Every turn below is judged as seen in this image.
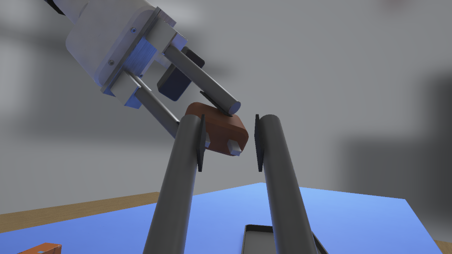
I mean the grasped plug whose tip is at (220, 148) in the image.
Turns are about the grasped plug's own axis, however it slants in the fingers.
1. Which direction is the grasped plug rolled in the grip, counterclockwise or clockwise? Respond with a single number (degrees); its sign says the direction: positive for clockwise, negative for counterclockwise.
-17
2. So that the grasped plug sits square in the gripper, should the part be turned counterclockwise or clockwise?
Clockwise
